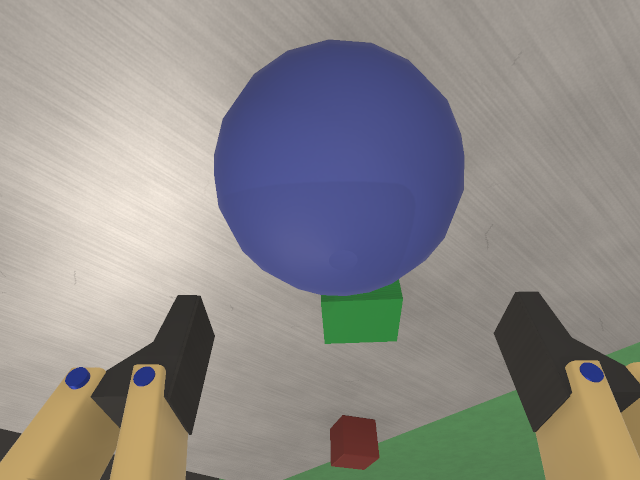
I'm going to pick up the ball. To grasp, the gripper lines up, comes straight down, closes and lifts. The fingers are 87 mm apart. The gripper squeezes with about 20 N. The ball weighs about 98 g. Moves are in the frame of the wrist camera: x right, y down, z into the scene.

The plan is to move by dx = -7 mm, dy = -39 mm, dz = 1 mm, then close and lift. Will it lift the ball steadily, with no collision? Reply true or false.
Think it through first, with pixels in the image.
Open fingertips: [185, 184] and [478, 180]
Their height above the table: 32 mm
Way in: clear.
The fingers overlap it by 36 mm from their tips.
Width at the pads: 67 mm
Once gripped, the pads press on it head-on.
Weight: about 98 g
Center of mass: [337, 174], 4 mm horizontally from the middle of where it's gripped
The pads can hold that.
Answer: true
